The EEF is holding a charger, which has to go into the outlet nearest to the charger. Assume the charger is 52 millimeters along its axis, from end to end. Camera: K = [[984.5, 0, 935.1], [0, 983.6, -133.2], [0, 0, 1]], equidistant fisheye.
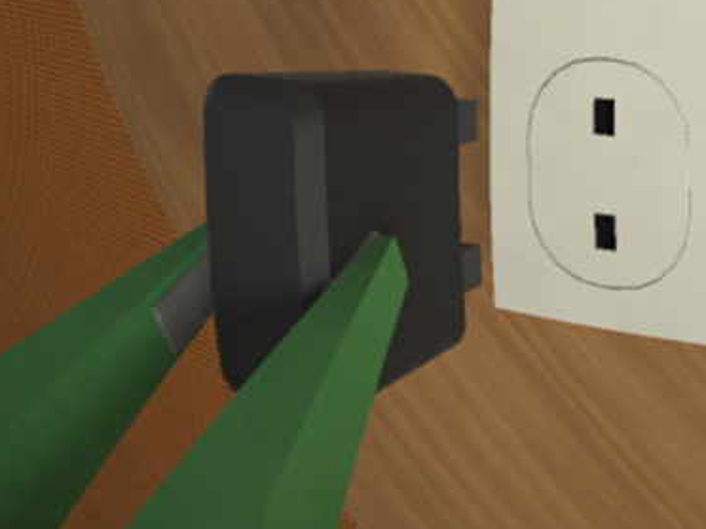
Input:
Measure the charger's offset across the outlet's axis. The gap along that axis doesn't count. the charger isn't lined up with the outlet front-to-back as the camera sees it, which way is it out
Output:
forward, toward the camera

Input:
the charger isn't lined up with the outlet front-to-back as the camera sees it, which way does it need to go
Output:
back, away from the camera

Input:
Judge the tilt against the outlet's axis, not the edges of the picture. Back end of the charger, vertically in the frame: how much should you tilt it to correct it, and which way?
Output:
3°, up

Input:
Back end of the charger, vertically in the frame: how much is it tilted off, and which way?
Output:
3°, down

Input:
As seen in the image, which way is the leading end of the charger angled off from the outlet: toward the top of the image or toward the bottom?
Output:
top

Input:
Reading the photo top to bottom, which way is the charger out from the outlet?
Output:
Toward the top

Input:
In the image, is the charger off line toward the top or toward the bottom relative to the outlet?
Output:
Toward the top

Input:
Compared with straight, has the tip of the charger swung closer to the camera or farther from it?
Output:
farther

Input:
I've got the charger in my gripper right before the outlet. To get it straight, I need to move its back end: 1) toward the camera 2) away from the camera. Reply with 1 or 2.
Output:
2
